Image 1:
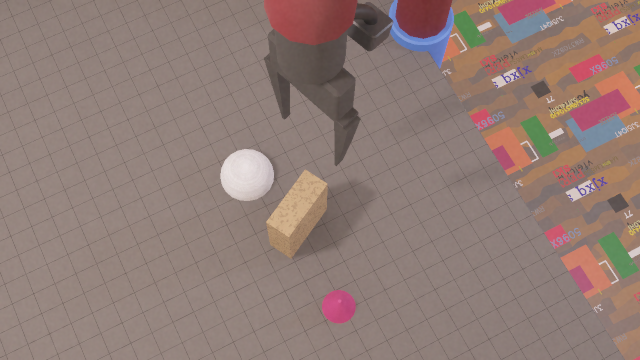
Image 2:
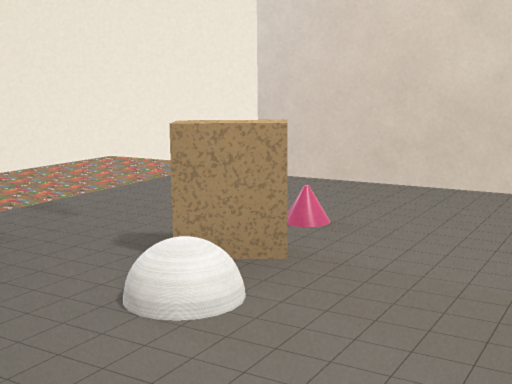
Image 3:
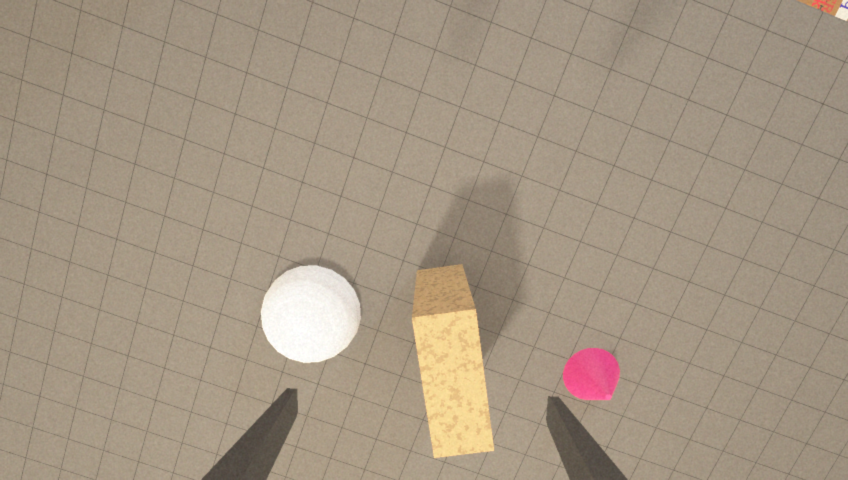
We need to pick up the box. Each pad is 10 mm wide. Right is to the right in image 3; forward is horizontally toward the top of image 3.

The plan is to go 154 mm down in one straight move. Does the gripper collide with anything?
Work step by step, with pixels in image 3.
Path of the gripper's tip: (422, 403) to (425, 273)
Height above the table: 183 mm to 28 mm
Nothing is in the way.
Answer: No
